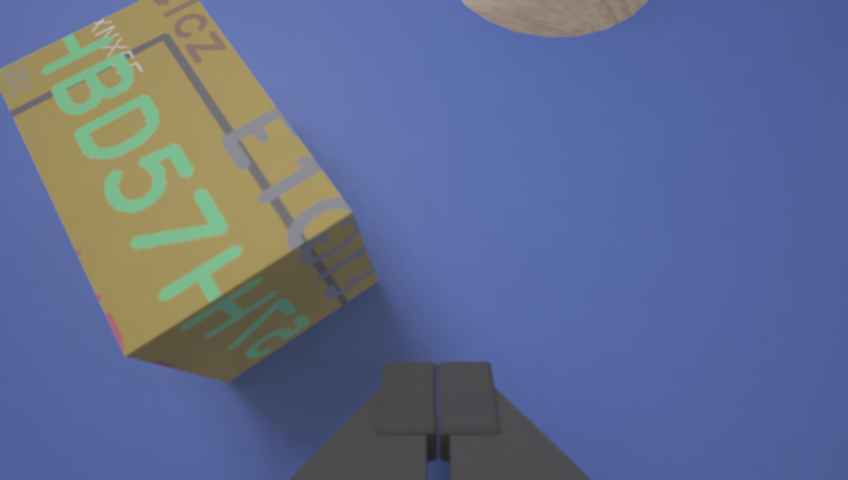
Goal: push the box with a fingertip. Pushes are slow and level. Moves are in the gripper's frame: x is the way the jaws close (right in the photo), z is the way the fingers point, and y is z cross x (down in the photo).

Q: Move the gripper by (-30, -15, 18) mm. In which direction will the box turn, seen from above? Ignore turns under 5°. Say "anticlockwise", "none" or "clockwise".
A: none
